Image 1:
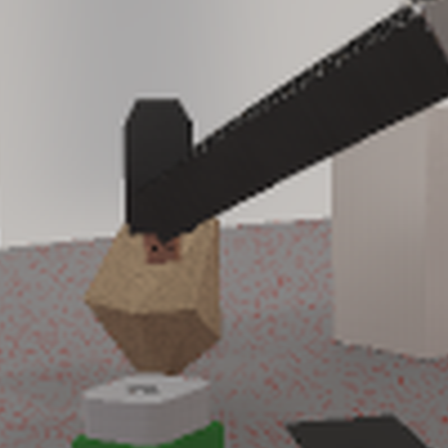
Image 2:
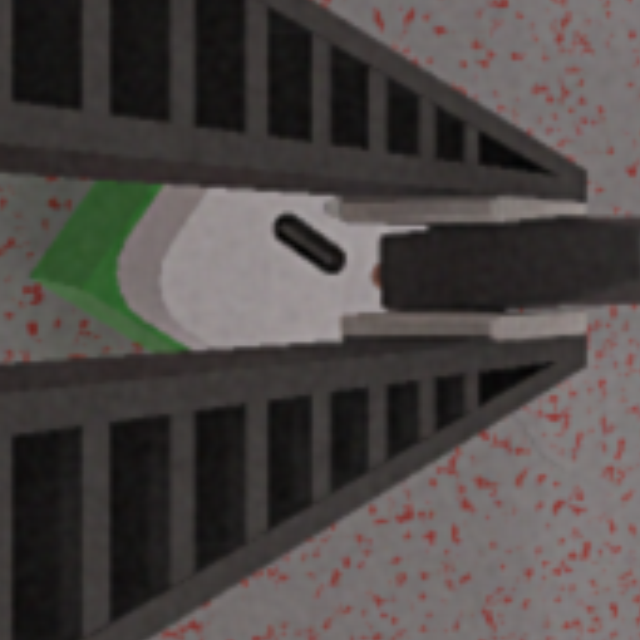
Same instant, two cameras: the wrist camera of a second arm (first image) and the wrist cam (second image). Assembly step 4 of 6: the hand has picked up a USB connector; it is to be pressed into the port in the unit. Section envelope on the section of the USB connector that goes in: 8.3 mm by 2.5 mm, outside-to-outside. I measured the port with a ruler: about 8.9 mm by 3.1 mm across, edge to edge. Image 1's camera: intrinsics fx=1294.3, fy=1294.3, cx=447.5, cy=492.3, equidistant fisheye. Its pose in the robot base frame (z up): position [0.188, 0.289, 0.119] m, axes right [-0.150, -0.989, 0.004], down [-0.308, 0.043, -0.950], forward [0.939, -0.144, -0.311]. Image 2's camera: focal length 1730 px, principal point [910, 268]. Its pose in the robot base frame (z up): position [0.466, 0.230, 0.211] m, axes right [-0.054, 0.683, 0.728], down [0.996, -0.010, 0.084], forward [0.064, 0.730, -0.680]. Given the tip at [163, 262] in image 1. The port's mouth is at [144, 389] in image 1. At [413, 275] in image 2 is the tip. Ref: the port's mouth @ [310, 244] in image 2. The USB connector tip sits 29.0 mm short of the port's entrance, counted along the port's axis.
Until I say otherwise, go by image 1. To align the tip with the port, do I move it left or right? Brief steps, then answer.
Tip at [163, 262], port at [144, 389]
Gap along the axis ≈ 29.0 mm
Pushed straight in, it lands at [169, 387]
Its miss has a component of 25.2 px right
Scale that way ≈ 4.33 px/mm
Offset = 25.2 / 4.33 = 5.8 mm
So: Left

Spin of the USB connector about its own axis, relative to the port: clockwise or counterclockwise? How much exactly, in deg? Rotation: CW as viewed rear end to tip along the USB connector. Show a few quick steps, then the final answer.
Across its tip, its midline runs from [145, 262] to [181, 261]
Matched to the port, that would run from [149, 260] to [178, 264]
So it's rolled about 33° counterclockwise
So: Counterclockwise, 33 degrees

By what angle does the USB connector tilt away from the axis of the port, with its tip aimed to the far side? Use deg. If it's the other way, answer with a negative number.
+7

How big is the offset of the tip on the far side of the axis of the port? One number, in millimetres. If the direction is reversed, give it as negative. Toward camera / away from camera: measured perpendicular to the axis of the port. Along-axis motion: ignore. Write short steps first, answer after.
Image 1: tip at [163, 262], port at [144, 389]
Image 2: tip at [413, 275], port at [310, 244]
Let g be the gap along the axis, d the offset away from image 1's camera, and s the offset to the right in image 1
s ≈ 5.8 mm
In image 1 it looks 28.2 mm out along the axis: 0.97 g + 0.23 d = 28.2
In image 2 it looks 1.3 mm across the axis (down is positive): 0.98 d + 0.22 s = 1.3
Solving: g = 29.1 mm, d = 0.0 mm
So: 0.0

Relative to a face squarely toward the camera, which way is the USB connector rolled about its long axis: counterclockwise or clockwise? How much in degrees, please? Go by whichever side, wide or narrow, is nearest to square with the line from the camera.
Unclear from this view: somewhere between 22 degrees clockwise and 35 degrees counterclockwise. I'd look again from closer, or from another side.

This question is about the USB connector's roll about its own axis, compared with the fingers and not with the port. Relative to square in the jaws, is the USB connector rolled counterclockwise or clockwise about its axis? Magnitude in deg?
0 degrees
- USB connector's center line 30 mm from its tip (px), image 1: [157, 130]
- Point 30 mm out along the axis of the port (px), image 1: [137, 259]
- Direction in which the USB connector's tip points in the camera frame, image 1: [-0.02, 0.90, 0.43]
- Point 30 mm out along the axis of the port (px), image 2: [479, 269]
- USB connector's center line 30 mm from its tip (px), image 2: [632, 260]
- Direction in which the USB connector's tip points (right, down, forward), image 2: [-0.73, 0.04, 0.68]
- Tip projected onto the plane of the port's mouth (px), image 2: [253, 249]
